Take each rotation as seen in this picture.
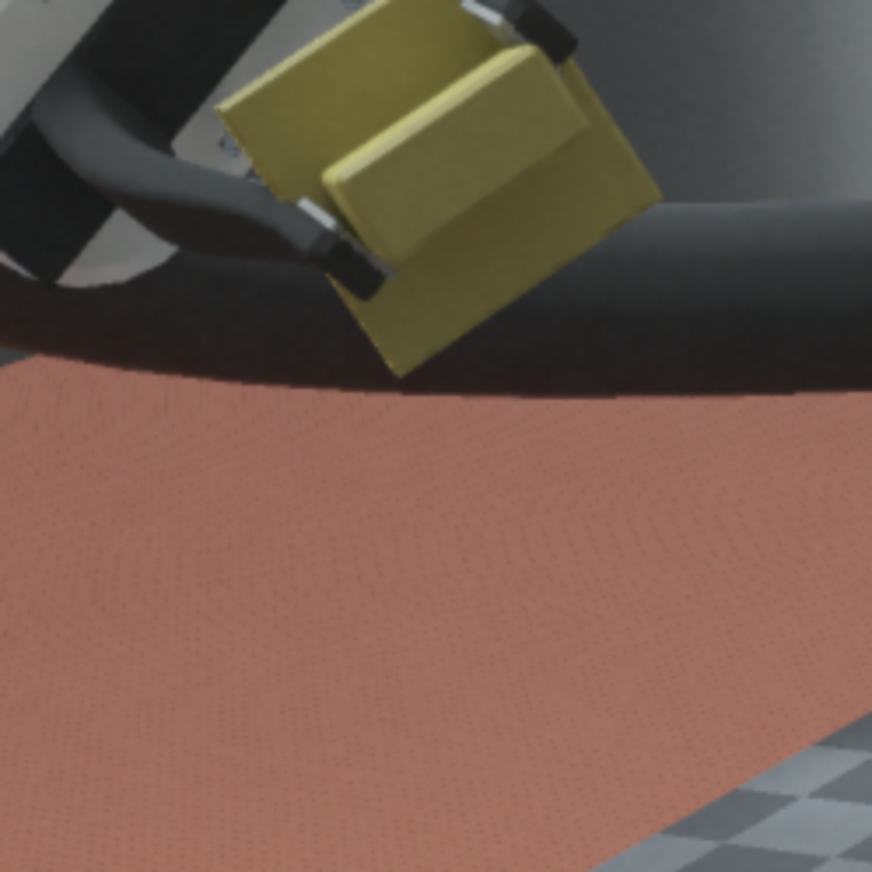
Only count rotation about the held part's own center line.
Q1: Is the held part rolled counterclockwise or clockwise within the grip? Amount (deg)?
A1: clockwise, 17°
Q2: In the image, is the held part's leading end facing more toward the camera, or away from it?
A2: toward
